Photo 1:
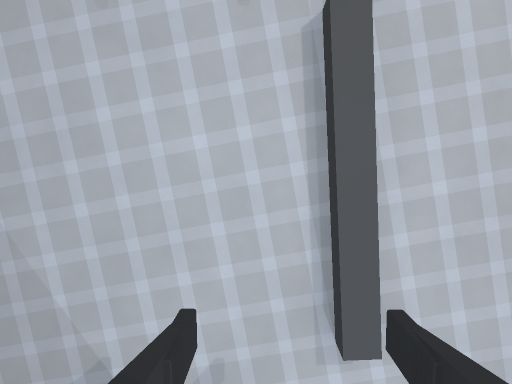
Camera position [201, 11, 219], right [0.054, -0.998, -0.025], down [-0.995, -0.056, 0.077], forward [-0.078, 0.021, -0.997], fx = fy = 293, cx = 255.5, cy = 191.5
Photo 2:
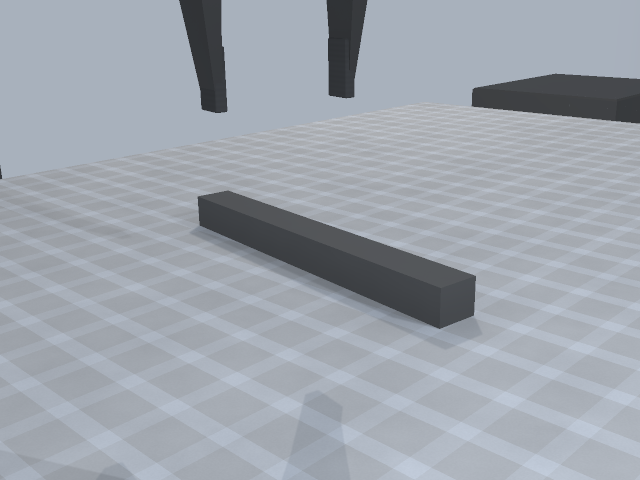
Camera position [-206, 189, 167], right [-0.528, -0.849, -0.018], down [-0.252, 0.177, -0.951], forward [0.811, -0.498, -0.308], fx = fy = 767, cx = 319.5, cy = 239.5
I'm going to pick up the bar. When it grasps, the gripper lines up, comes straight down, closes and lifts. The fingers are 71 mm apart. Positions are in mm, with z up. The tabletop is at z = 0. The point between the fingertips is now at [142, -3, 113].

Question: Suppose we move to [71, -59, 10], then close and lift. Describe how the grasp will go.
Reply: It's held firmly, and lifts cleanly.

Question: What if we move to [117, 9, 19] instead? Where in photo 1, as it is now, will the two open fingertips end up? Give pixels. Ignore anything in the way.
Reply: [209, 288] and [310, 288]

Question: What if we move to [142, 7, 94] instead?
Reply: [185, 304] and [345, 304]

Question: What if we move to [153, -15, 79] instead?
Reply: [238, 271] and [384, 271]

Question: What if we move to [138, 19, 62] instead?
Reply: [178, 284] and [307, 284]
